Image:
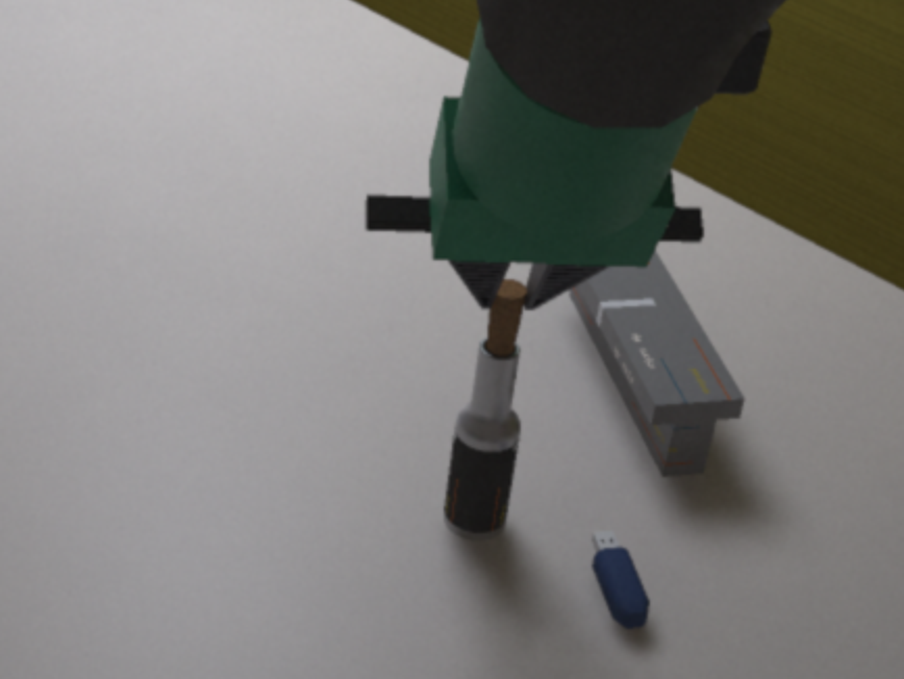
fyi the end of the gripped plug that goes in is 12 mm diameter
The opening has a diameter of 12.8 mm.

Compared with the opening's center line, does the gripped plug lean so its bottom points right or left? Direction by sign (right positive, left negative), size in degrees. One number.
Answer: 0
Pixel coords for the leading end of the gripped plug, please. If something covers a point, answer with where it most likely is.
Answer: [500, 347]
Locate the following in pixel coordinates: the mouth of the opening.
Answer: [499, 347]
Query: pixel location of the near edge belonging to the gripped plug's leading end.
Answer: [499, 355]
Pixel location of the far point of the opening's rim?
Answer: [501, 337]
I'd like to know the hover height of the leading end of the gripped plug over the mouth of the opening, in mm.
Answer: 0 mm
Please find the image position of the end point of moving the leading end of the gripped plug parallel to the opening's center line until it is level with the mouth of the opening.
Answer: [500, 347]
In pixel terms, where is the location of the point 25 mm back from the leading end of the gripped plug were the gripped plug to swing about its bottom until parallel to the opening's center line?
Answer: [508, 290]
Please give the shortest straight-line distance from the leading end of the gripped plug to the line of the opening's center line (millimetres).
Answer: 0 mm
